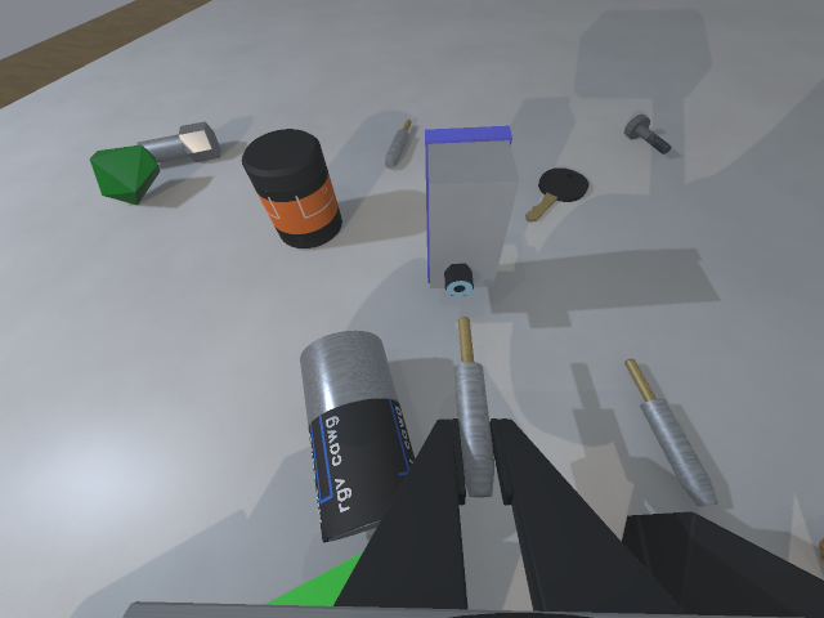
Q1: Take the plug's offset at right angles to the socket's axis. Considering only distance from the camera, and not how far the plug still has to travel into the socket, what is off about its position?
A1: It is too close to the camera
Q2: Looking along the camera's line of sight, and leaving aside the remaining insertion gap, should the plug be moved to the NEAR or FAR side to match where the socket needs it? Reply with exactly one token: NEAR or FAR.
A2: FAR
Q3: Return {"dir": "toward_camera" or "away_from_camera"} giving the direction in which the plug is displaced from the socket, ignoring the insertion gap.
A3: {"dir": "toward_camera"}
